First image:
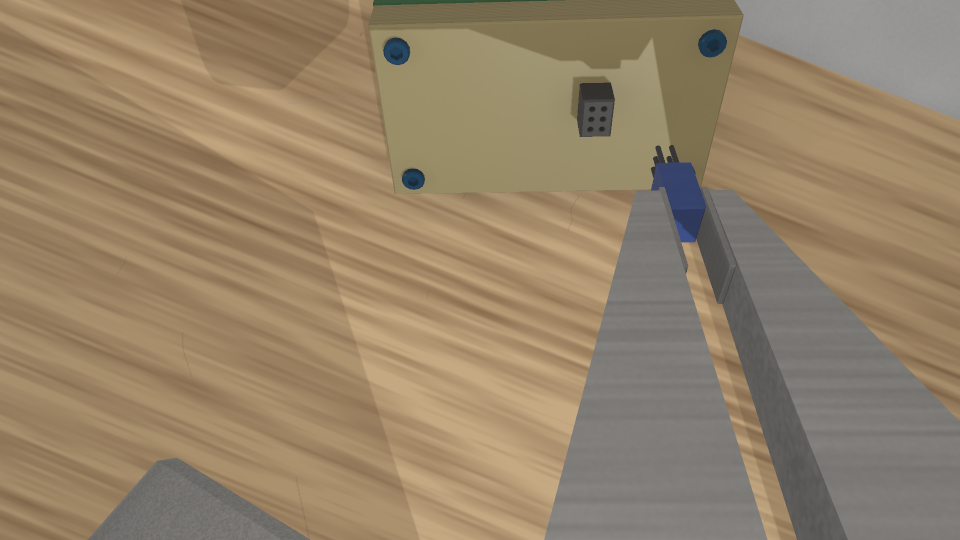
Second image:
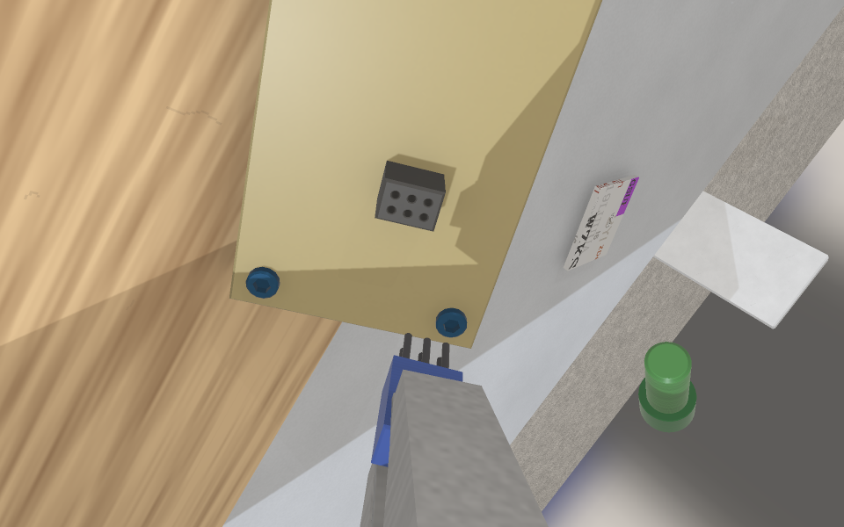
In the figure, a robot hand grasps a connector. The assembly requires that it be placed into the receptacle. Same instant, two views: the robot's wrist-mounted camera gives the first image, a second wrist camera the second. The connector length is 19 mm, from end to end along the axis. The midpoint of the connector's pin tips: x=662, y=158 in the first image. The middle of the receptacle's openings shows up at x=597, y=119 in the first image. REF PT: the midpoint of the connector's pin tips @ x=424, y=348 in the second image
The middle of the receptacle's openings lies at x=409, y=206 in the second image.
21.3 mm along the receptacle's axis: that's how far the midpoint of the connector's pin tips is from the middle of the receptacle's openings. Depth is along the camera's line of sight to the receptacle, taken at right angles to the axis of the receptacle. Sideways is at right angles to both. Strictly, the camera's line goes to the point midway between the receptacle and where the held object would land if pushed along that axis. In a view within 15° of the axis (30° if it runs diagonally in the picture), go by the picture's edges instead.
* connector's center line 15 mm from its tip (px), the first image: x=678, y=212
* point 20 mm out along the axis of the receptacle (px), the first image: x=608, y=174
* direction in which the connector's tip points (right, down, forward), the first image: [-0.01, -0.74, 0.68]
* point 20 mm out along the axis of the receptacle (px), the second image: x=408, y=275
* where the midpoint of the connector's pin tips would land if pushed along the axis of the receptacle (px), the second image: x=423, y=266
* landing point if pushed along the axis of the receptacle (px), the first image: x=644, y=99
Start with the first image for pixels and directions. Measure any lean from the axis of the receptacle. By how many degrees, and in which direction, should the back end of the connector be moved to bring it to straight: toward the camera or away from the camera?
3°, toward the camera
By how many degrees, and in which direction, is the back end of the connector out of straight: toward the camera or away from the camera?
3°, away from the camera
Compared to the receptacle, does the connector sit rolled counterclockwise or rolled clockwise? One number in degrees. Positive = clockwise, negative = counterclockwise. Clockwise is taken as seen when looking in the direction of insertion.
1
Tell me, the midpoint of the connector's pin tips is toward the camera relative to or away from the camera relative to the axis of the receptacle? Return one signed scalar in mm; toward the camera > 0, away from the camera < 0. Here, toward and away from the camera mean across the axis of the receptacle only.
1.4
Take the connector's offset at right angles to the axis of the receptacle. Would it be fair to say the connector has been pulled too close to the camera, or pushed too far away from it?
pulled
